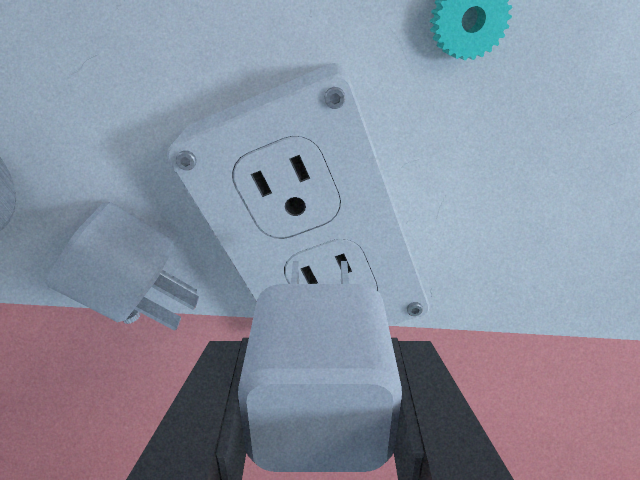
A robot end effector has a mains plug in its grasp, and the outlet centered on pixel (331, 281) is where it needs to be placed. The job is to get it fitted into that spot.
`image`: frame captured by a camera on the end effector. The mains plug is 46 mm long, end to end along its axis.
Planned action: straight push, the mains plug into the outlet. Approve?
No. Tilt the mains plug's tail end 2° away from the viewer, pivoting on its tip. Roll it 22° anticlockwise, as seen from its tail end. Move the mains plug 4 mm to the right and 18 mm away from the viewer. Then slide it straight in.
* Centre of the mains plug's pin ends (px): (319, 285)
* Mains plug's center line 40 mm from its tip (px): (319, 406)
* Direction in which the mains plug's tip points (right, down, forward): [0.00, -0.48, 0.88]
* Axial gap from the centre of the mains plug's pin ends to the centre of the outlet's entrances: 27 mm
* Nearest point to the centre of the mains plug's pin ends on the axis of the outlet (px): (335, 335)
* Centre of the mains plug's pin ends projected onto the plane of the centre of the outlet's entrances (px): (318, 236)
